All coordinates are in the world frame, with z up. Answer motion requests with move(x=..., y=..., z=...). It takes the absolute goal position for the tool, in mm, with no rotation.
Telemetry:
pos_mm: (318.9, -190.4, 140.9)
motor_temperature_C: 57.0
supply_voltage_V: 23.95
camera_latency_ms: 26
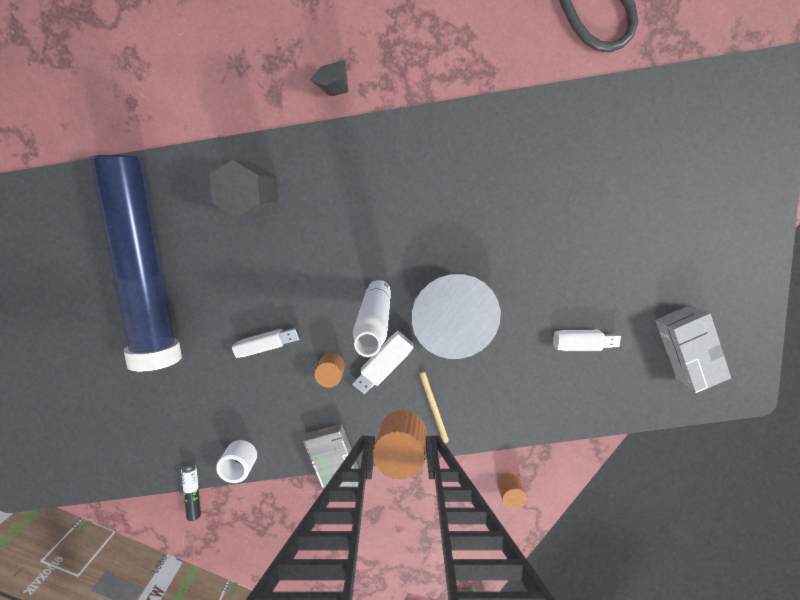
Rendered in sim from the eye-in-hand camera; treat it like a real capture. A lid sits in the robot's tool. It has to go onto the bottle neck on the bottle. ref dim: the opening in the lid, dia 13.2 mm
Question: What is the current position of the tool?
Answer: (318.9, -190.4, 140.9)
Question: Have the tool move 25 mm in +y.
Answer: move(x=318.9, y=-165.4, z=140.9)
